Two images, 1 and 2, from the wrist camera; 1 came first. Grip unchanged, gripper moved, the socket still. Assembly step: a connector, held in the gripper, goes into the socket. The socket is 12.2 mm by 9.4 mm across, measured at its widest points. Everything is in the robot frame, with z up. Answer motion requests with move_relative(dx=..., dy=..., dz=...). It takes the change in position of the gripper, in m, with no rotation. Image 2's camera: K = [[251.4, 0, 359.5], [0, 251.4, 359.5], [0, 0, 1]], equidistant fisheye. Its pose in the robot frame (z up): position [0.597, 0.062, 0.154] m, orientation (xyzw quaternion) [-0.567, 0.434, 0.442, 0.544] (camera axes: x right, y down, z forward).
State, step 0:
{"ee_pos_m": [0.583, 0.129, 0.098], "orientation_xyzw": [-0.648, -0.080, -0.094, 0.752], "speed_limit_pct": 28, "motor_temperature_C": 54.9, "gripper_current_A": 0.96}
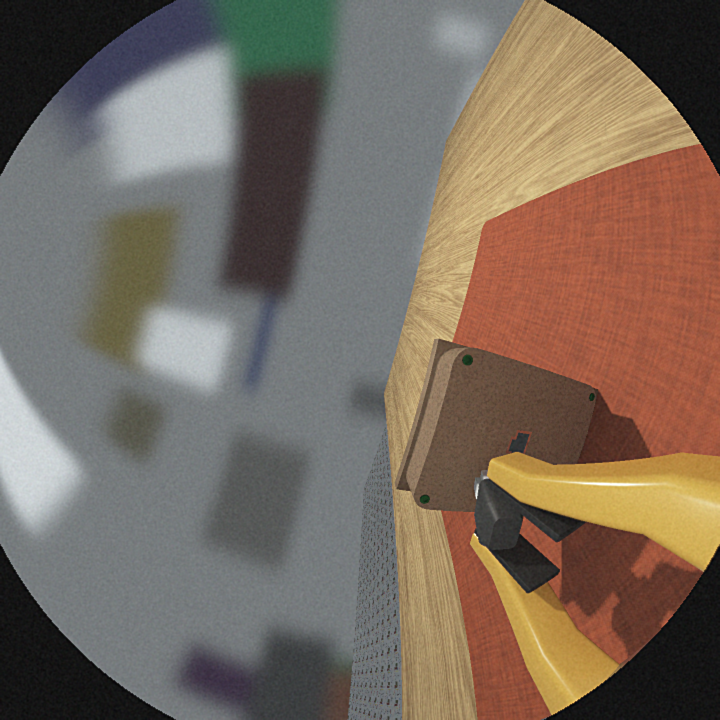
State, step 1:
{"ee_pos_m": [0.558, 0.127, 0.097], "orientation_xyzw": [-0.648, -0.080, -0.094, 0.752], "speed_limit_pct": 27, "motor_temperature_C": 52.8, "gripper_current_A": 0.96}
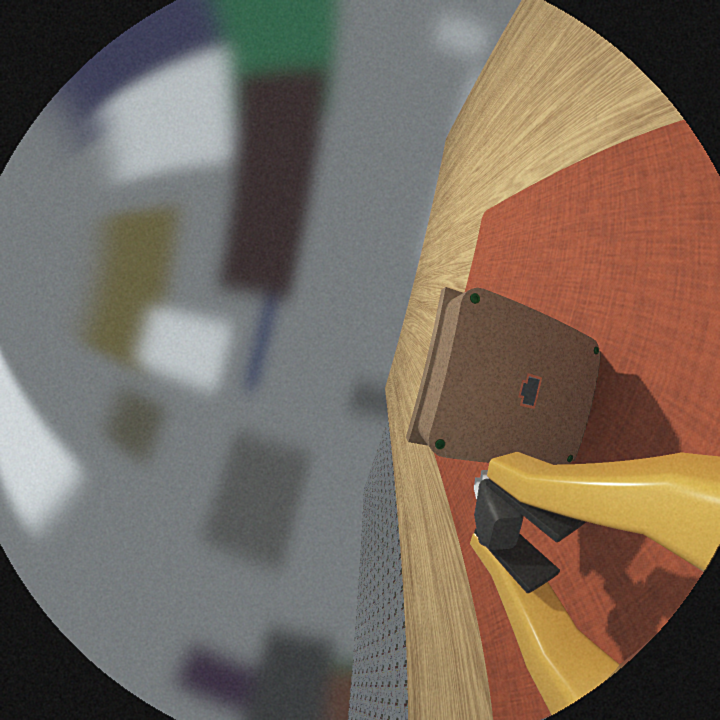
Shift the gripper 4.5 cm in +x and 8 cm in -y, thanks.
move_relative(dx=0.045, dy=-0.080, dz=0.000)
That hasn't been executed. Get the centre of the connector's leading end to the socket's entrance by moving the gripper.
move_relative(dx=0.040, dy=0.007, dz=-0.014)
